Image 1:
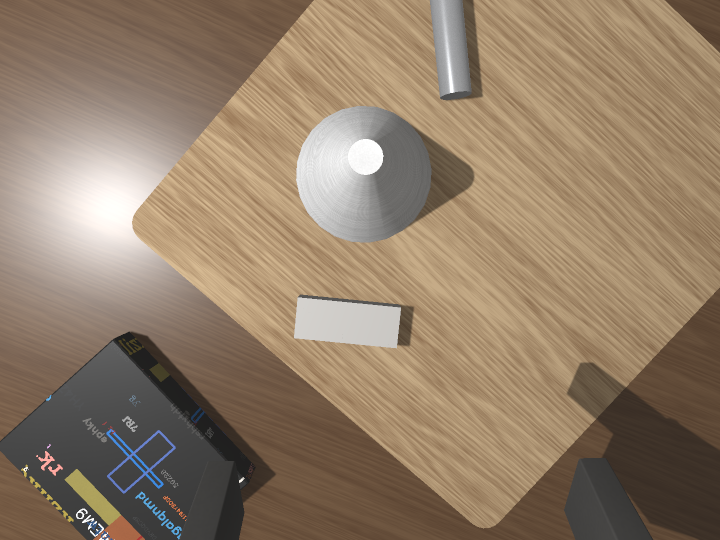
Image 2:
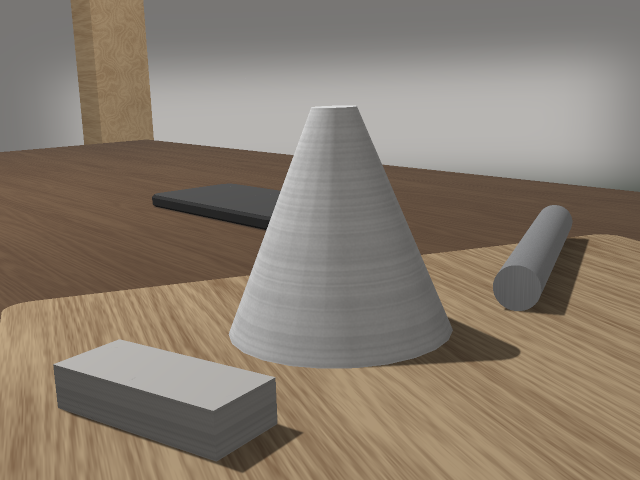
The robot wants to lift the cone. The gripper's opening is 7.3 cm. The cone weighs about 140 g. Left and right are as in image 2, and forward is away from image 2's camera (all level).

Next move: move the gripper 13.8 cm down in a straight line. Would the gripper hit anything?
No
